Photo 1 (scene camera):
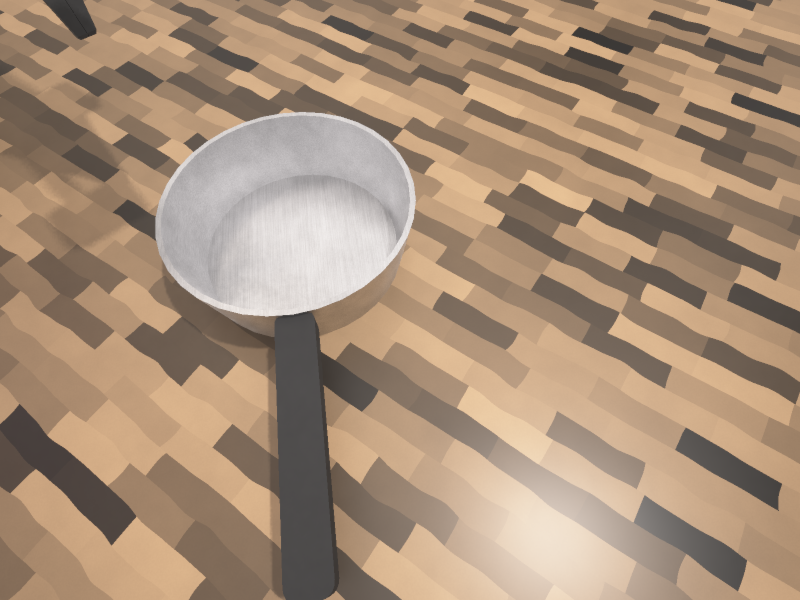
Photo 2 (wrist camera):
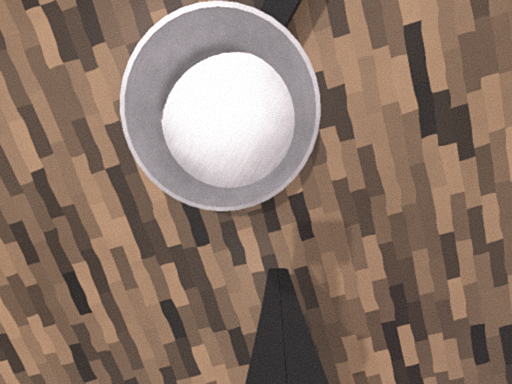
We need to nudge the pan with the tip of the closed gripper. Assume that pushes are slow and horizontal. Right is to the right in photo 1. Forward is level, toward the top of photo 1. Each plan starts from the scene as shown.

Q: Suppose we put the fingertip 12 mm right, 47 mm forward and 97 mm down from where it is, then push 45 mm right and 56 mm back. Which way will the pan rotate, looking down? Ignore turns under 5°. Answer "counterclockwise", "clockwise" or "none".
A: none

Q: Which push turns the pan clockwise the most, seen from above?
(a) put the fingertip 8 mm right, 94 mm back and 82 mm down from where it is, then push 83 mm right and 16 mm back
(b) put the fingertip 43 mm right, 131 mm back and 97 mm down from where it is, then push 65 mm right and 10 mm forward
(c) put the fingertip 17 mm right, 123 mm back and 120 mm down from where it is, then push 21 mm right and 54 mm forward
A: (c)

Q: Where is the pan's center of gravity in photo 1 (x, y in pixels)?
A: (298, 243)

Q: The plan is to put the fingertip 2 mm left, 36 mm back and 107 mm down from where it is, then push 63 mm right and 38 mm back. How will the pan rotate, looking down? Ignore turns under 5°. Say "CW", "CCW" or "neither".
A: CCW

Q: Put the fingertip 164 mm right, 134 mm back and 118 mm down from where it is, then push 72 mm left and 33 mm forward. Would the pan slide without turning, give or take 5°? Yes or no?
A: No

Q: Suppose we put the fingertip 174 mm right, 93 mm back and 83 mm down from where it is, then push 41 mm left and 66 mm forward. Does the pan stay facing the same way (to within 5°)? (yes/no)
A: no

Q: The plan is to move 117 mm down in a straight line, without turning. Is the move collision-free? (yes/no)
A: yes

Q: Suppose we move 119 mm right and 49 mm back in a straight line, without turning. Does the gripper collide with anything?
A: No.
